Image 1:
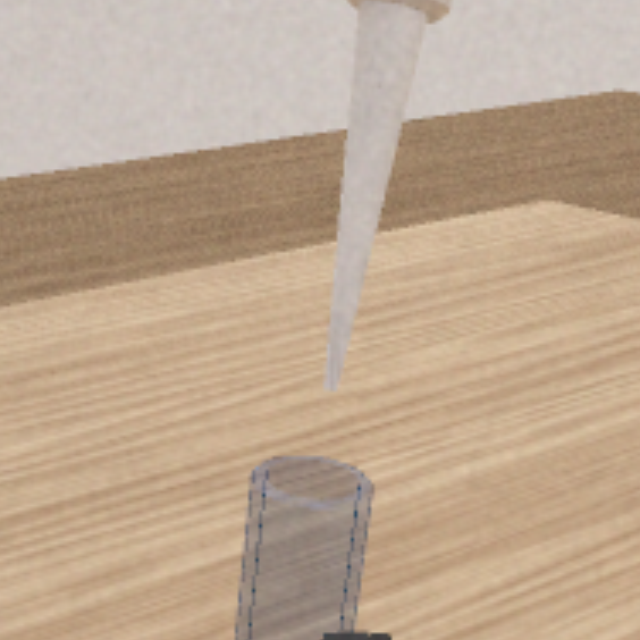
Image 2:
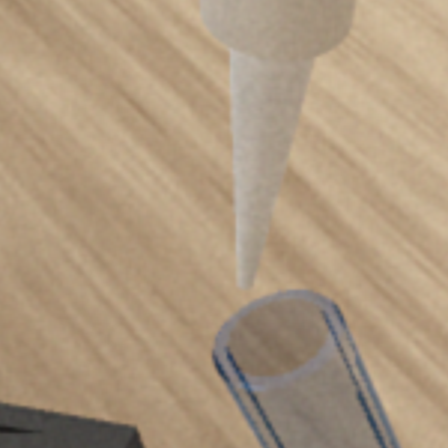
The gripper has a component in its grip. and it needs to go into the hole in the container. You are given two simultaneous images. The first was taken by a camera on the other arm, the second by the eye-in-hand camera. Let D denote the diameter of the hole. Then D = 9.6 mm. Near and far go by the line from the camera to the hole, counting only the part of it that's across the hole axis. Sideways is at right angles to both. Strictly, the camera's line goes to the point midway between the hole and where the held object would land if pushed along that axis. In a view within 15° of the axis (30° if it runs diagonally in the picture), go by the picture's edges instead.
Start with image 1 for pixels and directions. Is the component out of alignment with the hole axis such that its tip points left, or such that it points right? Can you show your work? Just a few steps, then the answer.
Tip at (330, 390)
30 mm back along its center line: (381, 85)
If it were straight, that would be at (367, 83)
The difference has a component of 14.4 px right
At about 10.77 px/mm, that's 14.4 / 10.77 = 1.3 mm
Its back end leans asin(1.3 / 30) = 2° that way, so its tip points left
=> Left
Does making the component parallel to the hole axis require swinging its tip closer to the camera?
No
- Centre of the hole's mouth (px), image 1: (313, 478)
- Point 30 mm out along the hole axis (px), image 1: (347, 187)
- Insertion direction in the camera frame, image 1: [-0.17, 0.90, 0.40]
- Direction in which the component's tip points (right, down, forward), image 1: [-0.17, 0.98, 0.07]
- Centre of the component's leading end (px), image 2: (245, 283)
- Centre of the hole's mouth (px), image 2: (278, 336)
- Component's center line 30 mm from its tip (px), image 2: (270, 78)
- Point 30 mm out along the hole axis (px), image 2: (176, 136)
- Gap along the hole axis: 9.8 mm
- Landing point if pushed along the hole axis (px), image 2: (275, 342)
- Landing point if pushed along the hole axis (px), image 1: (319, 480)
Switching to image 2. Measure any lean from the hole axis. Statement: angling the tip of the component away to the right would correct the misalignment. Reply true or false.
true
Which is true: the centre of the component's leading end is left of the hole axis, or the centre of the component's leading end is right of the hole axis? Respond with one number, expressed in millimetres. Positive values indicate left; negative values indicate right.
0.4
